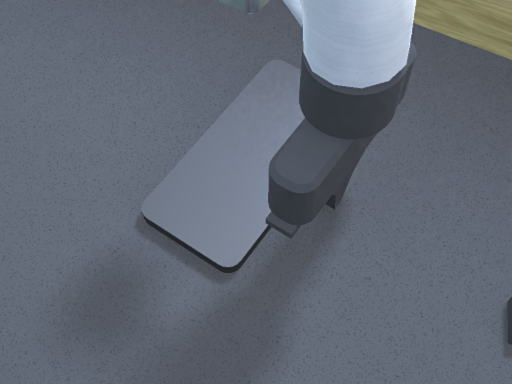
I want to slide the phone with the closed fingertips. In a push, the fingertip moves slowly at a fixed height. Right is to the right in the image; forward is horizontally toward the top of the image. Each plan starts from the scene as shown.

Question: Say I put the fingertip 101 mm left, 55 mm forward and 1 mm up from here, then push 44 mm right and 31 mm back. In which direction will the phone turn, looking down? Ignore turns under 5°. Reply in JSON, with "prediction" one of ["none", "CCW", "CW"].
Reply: {"prediction": "CCW"}

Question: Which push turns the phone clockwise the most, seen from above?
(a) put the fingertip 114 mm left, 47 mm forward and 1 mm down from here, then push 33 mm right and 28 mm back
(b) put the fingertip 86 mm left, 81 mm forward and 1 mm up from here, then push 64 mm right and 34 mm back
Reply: (b)

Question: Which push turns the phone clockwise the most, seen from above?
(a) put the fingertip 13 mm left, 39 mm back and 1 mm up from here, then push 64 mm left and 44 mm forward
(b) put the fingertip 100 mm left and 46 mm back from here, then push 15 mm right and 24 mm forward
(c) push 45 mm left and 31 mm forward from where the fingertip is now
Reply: (a)
